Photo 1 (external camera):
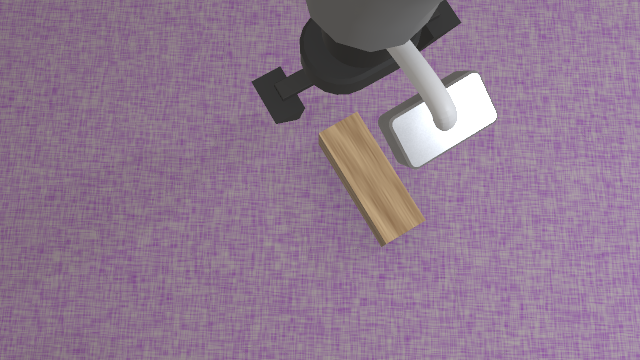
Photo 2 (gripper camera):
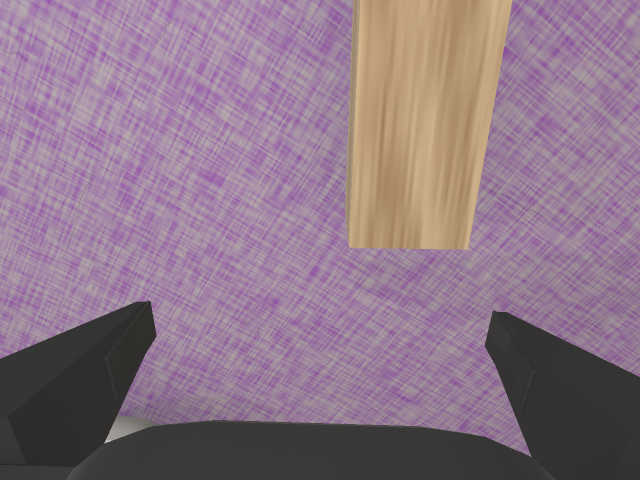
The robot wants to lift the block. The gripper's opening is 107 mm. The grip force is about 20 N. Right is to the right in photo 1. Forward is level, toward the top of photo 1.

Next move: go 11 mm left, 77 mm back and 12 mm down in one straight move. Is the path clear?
Yes.
